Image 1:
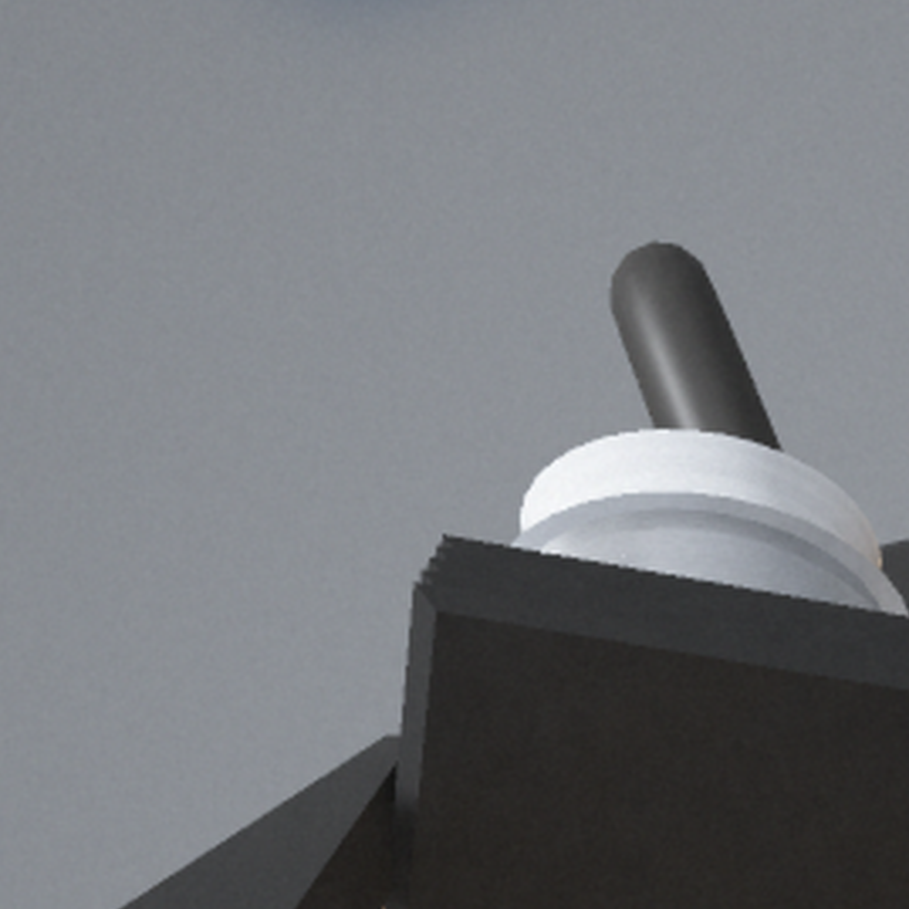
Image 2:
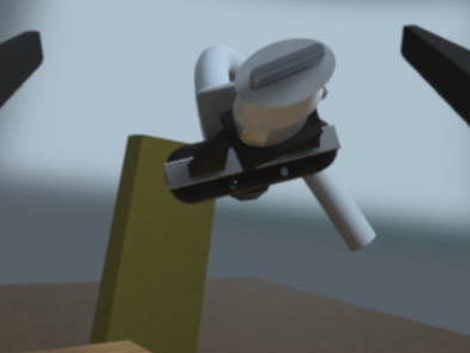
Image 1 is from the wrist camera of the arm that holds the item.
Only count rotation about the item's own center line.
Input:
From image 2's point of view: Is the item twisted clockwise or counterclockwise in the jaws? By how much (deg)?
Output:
counterclockwise, 10.9°
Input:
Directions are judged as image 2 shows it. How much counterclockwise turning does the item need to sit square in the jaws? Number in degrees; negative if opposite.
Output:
-10.9
